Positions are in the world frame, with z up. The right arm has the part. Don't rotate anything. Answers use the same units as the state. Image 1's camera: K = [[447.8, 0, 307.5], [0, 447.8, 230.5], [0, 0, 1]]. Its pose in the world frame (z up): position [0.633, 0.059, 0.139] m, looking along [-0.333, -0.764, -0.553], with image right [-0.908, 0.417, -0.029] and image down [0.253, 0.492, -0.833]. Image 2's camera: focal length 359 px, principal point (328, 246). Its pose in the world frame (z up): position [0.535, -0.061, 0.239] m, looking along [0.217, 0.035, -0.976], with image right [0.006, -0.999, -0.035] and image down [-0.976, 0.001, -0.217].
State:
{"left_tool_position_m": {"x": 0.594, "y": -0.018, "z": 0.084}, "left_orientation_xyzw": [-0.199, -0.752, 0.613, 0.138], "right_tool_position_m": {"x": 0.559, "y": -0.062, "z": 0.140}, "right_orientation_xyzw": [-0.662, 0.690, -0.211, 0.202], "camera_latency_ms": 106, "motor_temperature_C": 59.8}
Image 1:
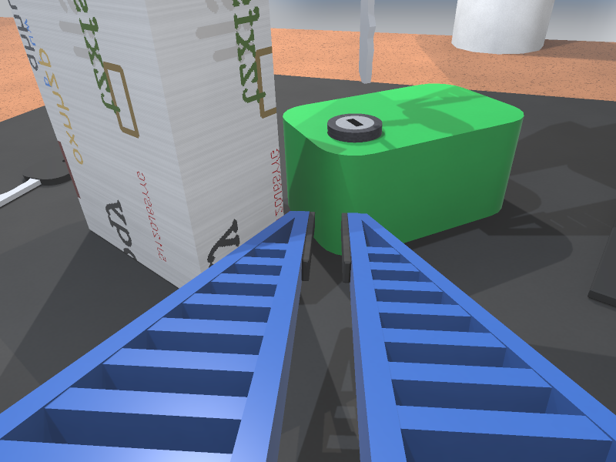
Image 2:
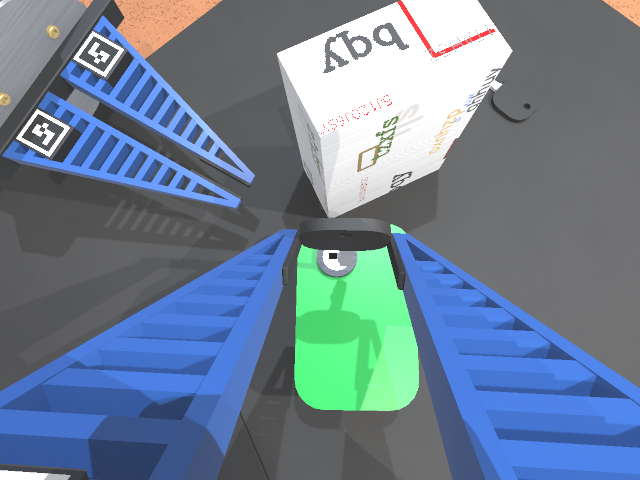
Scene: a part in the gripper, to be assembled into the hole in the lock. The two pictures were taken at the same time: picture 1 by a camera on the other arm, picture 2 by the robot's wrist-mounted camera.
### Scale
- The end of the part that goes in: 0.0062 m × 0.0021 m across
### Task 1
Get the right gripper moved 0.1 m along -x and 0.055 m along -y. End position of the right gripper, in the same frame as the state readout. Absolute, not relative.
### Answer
{"x": 0.459, "y": -0.117, "z": 0.140}
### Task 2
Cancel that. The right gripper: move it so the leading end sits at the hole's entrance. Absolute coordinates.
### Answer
{"x": 0.564, "y": -0.059, "z": 0.129}
